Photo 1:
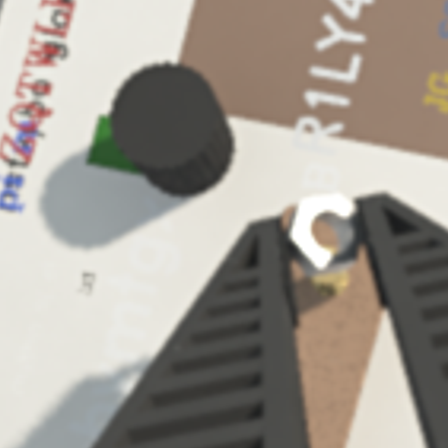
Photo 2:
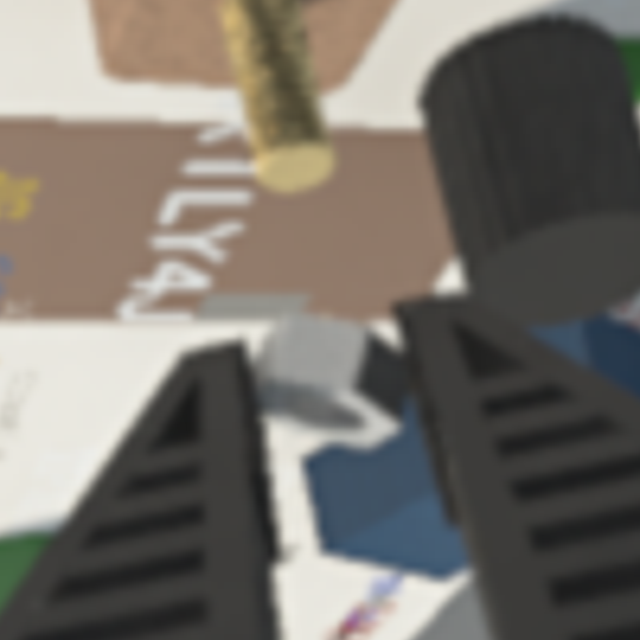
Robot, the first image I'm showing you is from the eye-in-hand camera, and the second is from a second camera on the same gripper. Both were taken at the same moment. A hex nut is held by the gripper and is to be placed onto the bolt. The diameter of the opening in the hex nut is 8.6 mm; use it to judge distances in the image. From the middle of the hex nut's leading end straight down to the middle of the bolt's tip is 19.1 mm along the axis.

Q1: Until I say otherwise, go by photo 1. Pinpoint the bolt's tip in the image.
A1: (325, 264)

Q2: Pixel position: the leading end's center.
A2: (317, 242)

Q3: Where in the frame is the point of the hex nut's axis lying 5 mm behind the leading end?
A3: (326, 233)

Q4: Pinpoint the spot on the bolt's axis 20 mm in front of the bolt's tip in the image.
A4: (320, 246)

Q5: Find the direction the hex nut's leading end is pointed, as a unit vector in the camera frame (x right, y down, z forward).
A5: [-0.29, 0.28, 0.91]

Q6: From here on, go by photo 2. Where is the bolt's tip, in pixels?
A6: (296, 169)

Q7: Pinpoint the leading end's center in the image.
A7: (339, 346)

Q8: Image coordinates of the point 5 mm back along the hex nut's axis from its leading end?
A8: (326, 395)

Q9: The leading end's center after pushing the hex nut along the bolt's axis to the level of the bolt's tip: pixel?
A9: (301, 174)

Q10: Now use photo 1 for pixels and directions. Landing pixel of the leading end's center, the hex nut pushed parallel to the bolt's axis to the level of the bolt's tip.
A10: (322, 260)

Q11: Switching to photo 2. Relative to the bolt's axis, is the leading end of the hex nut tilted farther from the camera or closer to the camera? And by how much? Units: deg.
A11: closer, 2.8°

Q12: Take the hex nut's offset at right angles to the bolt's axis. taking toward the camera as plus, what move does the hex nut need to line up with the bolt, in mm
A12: +1.1 mm

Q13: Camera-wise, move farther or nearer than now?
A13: Nearer
